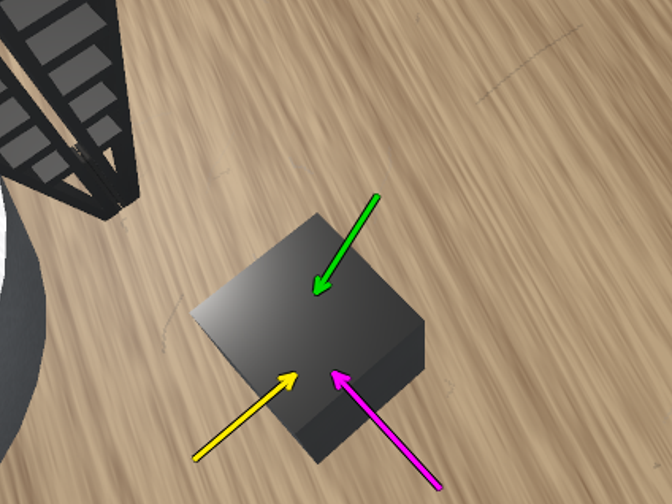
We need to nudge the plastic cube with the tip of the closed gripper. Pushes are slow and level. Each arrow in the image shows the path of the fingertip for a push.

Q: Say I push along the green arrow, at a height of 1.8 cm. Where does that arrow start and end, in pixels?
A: From (376, 196) to (316, 292)

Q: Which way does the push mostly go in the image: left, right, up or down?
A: down

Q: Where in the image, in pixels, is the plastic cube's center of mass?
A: (317, 343)

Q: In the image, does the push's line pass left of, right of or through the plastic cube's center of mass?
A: Left of it

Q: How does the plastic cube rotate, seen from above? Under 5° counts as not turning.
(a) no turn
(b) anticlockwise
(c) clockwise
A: b
